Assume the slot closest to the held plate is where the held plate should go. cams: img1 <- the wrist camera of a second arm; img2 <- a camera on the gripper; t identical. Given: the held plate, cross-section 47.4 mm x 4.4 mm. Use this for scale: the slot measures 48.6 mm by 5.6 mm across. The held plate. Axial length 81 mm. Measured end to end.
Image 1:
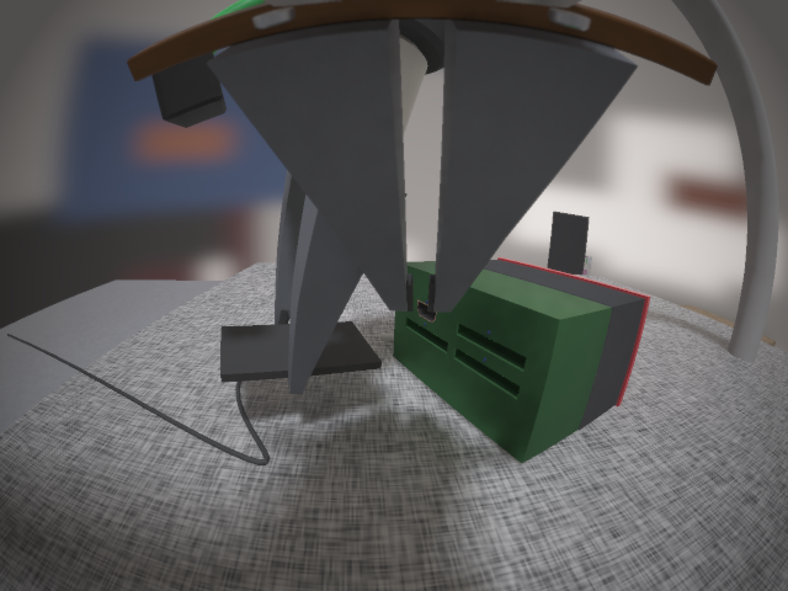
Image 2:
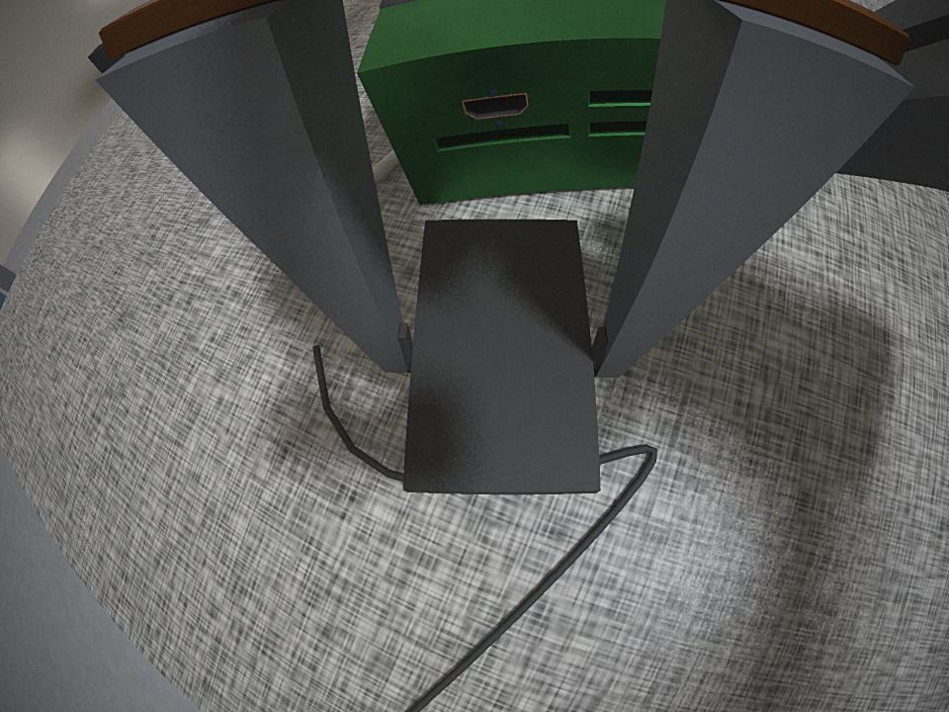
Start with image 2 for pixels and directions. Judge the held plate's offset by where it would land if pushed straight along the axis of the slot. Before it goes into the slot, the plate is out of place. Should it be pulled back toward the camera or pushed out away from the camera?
Pulled back
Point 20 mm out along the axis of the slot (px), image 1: (396, 337)
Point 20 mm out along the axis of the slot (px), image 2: (503, 175)
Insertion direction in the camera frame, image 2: [0.01, -0.94, 0.34]
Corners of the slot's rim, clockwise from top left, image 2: (434, 139), (569, 125), (569, 136), (438, 150)
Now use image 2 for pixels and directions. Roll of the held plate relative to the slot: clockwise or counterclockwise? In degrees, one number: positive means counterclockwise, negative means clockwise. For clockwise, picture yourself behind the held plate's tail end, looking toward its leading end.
-8
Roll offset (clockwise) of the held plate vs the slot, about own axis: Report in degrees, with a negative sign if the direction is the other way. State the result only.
8
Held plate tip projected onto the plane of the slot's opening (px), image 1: (423, 334)
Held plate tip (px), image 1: (365, 342)
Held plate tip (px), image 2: (501, 223)
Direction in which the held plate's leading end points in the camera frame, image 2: [0.02, -0.92, 0.40]
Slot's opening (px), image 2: (502, 136)
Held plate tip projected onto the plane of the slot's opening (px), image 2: (498, 138)
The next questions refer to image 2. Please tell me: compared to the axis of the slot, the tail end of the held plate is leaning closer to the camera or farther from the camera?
Closer
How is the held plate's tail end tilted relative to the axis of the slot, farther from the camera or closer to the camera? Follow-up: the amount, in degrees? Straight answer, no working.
Closer, 3 deg
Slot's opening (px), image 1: (424, 333)
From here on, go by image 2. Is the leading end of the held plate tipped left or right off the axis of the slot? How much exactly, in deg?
0 deg
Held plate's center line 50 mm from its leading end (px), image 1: (279, 348)
